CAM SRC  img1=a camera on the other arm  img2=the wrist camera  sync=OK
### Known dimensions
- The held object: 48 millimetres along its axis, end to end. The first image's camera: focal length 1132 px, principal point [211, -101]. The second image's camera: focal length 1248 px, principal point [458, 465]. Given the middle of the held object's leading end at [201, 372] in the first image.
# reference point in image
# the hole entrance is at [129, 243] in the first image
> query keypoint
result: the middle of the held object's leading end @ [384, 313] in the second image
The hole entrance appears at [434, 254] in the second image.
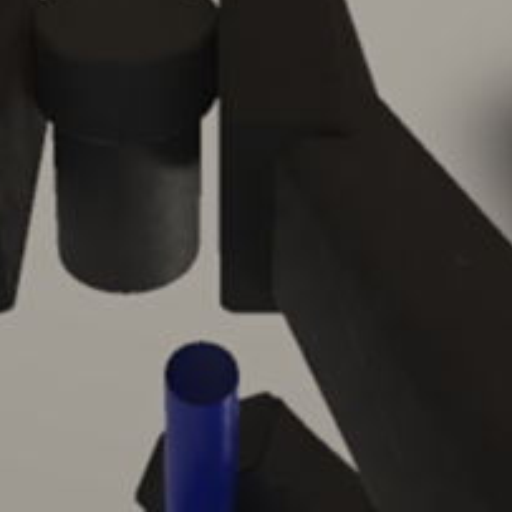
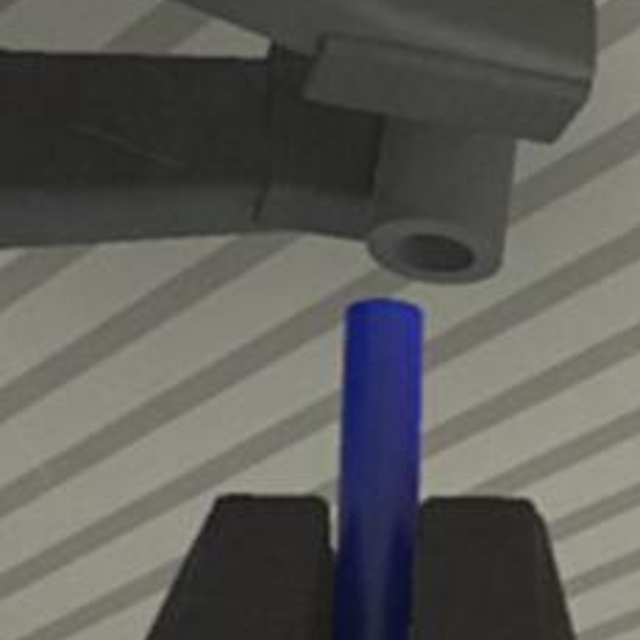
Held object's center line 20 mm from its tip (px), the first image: [200, 491]
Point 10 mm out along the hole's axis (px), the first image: [130, 318]
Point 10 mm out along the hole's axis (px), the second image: [421, 342]
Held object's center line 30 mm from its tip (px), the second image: [374, 631]
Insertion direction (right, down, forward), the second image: [0.12, -0.95, 0.30]
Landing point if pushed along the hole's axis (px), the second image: [400, 207]
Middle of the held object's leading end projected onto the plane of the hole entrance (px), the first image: [203, 285]
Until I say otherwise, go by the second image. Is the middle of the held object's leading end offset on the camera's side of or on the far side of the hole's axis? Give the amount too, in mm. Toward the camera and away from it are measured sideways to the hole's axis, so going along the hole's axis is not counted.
Camera's side, 9 mm
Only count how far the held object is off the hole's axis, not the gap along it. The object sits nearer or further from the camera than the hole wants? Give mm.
Nearer, 9 mm.
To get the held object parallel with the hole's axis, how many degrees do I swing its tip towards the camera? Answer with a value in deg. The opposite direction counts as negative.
-1
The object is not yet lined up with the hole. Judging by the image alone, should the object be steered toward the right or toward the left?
Toward the right
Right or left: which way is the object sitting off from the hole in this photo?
left
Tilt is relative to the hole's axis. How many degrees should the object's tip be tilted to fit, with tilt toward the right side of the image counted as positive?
7°
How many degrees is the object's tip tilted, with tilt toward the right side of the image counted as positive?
-7°
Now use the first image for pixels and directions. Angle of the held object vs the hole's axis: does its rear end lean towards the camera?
No
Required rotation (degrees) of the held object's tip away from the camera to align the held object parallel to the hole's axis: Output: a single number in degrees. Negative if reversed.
7
